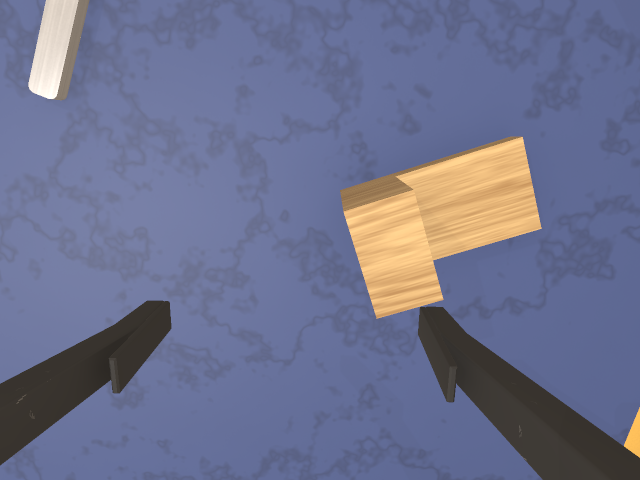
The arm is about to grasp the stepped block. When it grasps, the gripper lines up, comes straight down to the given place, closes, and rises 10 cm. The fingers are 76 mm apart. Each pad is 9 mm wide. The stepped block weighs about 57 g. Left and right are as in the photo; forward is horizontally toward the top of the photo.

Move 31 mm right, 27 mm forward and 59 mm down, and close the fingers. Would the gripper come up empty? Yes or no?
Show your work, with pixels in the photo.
Open fingertips: (287, 197) and (468, 201)
Their height above the table: 28 mm
Way in: clear.
The fingers overlap it by 29 mm from their tips.
Width at the pads: 28 mm
Once gripped, the pads press on it about 10° from head-on.
Weight: about 57 g
Center of mass: (412, 225), 23 mm horizontally from the middle of where it's gripped
The pads can hold that.
Answer: No

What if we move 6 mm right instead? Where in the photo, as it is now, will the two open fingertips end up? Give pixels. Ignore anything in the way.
(191, 314) and (439, 320)

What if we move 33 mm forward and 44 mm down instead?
(203, 188) and (401, 192)

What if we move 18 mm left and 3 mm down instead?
(116, 310) and (357, 316)

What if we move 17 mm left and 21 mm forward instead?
(109, 248) and (364, 253)
